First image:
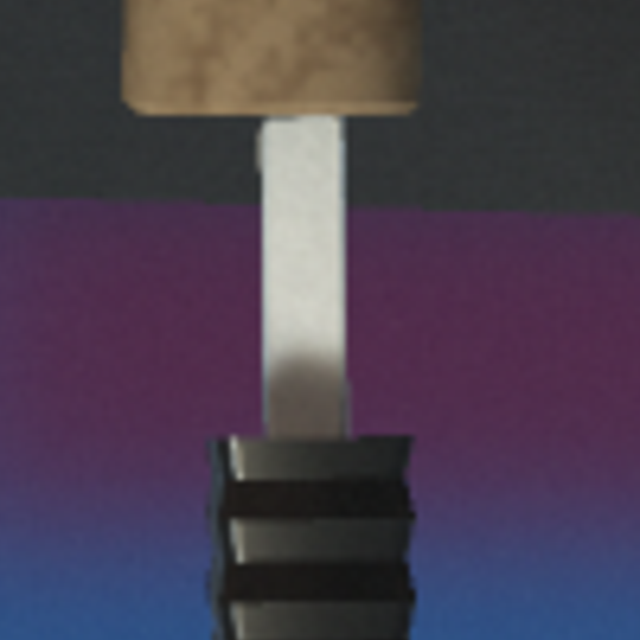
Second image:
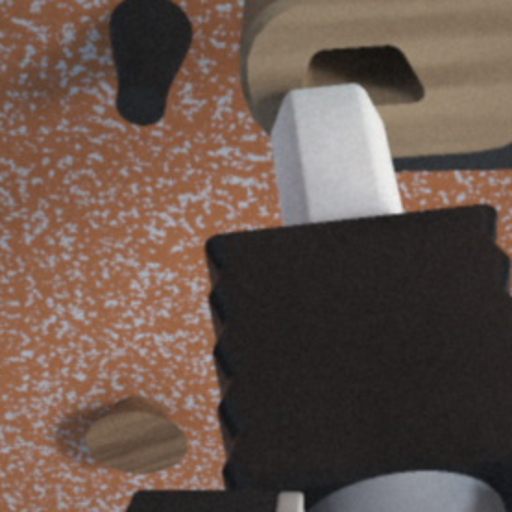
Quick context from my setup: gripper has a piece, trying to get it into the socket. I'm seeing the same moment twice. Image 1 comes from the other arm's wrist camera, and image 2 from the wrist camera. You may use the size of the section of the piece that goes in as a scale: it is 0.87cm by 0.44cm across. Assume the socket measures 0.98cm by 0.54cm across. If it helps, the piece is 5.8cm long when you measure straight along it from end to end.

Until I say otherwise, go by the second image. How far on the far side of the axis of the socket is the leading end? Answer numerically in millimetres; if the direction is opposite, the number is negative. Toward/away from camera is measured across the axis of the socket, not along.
2.5
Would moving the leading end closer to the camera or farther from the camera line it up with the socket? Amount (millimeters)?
2.5 mm closer
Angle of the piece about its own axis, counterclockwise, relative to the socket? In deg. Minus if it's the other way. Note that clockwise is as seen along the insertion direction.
-3
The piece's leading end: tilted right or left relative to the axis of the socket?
Left
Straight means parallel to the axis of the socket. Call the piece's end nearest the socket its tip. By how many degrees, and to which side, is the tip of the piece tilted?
7° to the left
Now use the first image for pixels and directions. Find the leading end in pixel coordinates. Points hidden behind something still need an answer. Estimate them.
(300, 123)
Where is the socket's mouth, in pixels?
(263, 111)
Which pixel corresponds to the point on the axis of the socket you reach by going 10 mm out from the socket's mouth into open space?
(262, 286)
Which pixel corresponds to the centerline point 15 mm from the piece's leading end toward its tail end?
(303, 382)
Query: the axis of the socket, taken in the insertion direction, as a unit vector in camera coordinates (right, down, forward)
[0.01, -0.99, -0.11]
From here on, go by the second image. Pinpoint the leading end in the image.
(325, 109)
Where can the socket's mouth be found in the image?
(359, 77)
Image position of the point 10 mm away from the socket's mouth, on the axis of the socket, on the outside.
(359, 164)
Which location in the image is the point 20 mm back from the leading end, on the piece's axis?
(359, 297)
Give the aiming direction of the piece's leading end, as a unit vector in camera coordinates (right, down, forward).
[-0.17, -0.76, 0.63]
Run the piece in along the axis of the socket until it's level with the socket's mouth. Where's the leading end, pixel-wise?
(325, 103)
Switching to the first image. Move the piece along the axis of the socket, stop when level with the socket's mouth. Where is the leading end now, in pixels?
(300, 110)
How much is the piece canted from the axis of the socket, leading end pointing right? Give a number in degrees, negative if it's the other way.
-1
